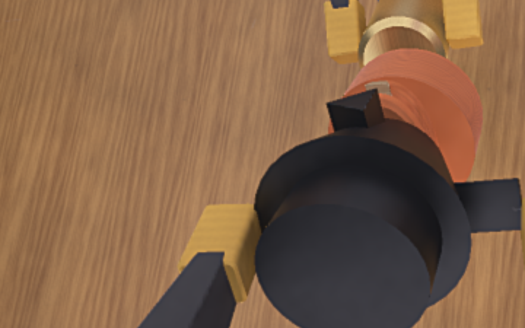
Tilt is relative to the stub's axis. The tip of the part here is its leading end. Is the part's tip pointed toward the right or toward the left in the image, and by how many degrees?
Toward the right, 5°

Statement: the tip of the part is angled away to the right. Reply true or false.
true

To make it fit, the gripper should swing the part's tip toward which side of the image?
Left

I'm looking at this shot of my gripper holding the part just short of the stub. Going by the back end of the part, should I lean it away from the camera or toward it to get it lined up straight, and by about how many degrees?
Away from the camera, 2°

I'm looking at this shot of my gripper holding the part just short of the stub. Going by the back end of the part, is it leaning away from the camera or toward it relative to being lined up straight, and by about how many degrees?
Toward the camera, 2°

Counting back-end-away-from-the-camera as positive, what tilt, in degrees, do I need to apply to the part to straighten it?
2 degrees

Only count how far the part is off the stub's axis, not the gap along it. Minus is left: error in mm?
6.8 mm

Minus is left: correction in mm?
-6.8 mm

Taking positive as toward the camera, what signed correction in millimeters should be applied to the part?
+1.5 mm
